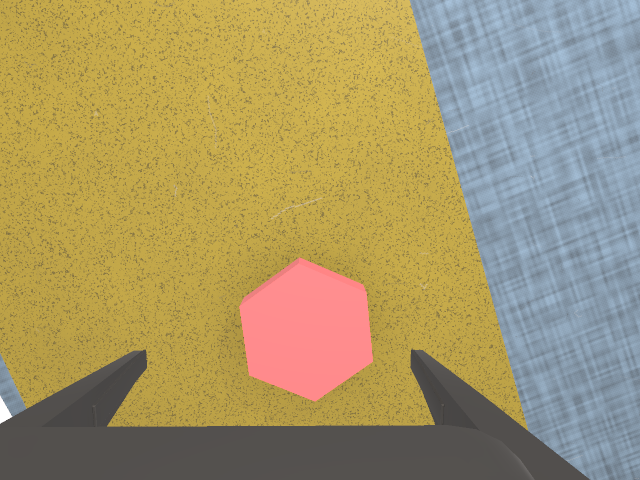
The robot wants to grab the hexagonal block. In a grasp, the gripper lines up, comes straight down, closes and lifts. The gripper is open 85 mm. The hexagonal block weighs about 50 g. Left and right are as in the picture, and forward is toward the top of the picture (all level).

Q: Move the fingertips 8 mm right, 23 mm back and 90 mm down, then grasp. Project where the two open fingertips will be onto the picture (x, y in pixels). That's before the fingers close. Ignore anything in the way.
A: (226, 328) and (387, 328)

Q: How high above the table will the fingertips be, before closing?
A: 7 mm

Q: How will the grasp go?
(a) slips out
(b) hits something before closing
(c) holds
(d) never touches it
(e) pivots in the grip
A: c

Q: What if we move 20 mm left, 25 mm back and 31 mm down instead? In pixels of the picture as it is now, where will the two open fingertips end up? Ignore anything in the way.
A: (128, 385) and (341, 384)

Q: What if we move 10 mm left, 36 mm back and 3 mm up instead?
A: (119, 465) and (378, 463)

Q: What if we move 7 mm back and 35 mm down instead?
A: (179, 338) and (390, 338)

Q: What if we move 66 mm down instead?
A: (197, 298) and (379, 299)
